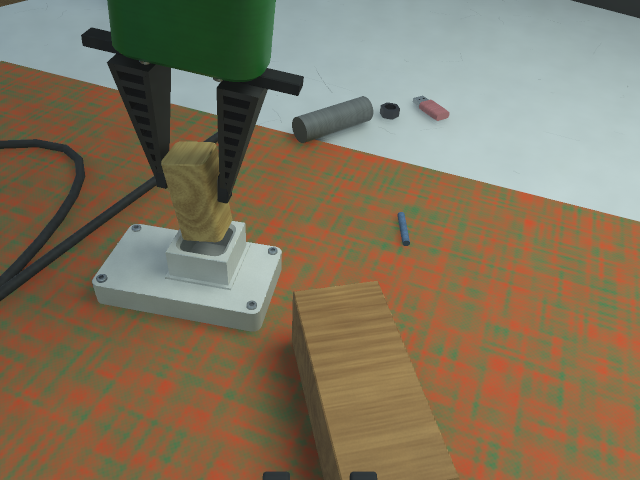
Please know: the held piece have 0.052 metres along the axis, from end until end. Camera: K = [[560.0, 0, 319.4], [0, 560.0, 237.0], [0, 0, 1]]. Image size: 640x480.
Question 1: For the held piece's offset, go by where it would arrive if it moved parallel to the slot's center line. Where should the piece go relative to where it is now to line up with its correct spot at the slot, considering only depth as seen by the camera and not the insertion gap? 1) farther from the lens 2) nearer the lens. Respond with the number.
2

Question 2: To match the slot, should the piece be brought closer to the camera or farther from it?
Closer

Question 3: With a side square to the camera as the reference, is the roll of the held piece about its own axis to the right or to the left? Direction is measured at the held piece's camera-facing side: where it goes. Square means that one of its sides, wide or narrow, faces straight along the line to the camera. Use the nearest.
left

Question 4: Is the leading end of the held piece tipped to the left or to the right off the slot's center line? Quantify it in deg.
right, 6°

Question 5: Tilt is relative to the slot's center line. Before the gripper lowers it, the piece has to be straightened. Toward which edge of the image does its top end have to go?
Right

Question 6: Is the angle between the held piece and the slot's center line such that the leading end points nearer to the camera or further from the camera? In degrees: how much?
nearer, 4°

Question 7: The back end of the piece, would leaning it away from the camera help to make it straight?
No

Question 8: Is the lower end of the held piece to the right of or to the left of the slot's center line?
right

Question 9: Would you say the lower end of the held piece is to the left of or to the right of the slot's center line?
right

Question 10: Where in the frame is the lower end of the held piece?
[208, 229]

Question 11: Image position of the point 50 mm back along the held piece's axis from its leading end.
[189, 155]

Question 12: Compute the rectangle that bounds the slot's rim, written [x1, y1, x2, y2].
[176, 219, 234, 255]

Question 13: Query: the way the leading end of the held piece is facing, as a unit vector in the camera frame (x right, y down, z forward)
[0.08, 0.78, 0.62]

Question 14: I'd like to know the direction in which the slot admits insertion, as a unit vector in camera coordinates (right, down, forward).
[-0.05, 0.75, 0.66]

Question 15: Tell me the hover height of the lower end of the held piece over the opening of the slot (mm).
3.6 mm

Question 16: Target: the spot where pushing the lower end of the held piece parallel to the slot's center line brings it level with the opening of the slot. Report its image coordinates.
[208, 233]

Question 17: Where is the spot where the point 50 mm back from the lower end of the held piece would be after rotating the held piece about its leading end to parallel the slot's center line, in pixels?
[200, 157]
